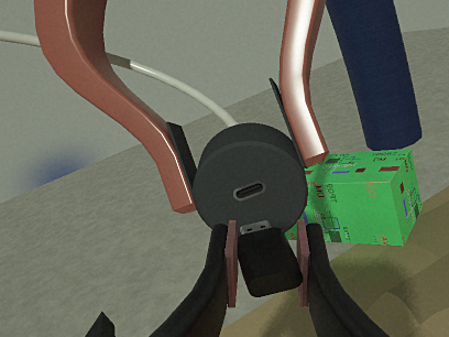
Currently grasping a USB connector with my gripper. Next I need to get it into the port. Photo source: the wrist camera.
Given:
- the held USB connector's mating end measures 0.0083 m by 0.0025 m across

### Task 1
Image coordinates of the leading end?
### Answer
(254,226)
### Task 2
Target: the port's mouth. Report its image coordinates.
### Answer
(249,190)
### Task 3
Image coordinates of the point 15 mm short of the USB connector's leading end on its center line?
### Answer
(265,255)
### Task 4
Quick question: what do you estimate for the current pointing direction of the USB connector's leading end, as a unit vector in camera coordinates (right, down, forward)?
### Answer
[-0.18, -0.36, 0.91]
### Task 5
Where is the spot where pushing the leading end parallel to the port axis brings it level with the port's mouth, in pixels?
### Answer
(255,202)
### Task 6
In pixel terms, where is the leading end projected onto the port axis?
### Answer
(248,213)
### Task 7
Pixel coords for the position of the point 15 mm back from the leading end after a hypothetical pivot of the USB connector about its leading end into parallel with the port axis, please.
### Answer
(254,259)
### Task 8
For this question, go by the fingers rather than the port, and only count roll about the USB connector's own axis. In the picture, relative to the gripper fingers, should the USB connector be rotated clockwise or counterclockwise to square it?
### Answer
It should be rotated clockwise.
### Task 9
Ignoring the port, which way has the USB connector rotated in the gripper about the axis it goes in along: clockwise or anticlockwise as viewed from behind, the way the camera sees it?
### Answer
anticlockwise
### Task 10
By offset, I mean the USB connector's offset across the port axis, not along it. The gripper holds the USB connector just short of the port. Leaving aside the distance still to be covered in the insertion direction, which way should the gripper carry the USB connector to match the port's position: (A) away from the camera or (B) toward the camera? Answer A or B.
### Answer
B
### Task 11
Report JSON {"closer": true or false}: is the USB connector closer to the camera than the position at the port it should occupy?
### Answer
{"closer": false}
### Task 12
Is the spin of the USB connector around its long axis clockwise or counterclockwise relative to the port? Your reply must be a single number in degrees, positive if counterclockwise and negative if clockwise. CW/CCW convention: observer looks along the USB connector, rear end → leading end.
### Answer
-15
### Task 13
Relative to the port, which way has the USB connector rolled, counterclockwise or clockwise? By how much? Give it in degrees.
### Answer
15° clockwise
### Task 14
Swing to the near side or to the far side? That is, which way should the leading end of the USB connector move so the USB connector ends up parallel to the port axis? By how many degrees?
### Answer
5° to the near side
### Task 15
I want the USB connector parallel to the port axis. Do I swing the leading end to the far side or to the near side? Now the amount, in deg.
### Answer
5° to the near side
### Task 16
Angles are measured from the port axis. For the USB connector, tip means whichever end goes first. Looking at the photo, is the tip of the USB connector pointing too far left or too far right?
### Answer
It's pointing too far left.
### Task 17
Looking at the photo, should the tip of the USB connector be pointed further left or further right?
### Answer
It should be pointed further right.
